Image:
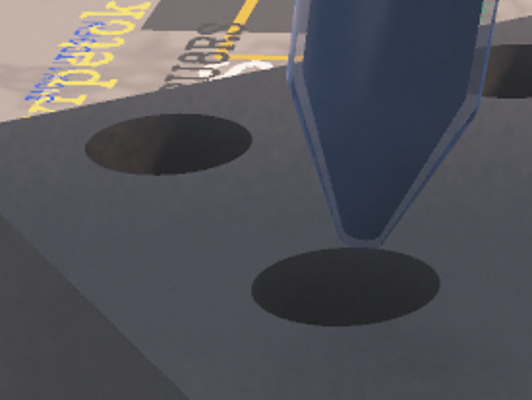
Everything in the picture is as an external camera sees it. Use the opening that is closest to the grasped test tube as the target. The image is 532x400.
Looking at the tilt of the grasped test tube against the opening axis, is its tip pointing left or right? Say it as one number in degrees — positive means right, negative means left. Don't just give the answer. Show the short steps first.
Tip at [361, 236]
20 mm back along its center line: [392, 29]
If it were straight, that would be at [350, 10]
The difference has a component of 41.1 px right
At about 12.15 px/mm, that's 41.1 / 12.15 = 3.4 mm
Its back end leans asin(3.4 / 20) = 10° that way, so its tip points left
Answer: -10
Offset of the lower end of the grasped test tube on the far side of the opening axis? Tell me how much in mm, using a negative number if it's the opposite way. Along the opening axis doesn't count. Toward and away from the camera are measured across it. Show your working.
Tip at [361, 236], opening at [345, 285]
Gap along the axis ≈ 5.2 mm
Pushed straight in, it lands at [363, 292]
Its miss has a component of 7.2 px toward the camera
Scale that way ≈ 4.7 px/mm
Offset = 7.2 / 4.7 = 1.5 mm
Answer: -1.5
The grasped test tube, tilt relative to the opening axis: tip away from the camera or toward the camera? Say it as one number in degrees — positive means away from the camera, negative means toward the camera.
10
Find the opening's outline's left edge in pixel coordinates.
[251, 289]
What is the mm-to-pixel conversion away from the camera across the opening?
4.7
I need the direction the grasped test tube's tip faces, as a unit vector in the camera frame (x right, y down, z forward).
[-0.16, 0.71, 0.68]
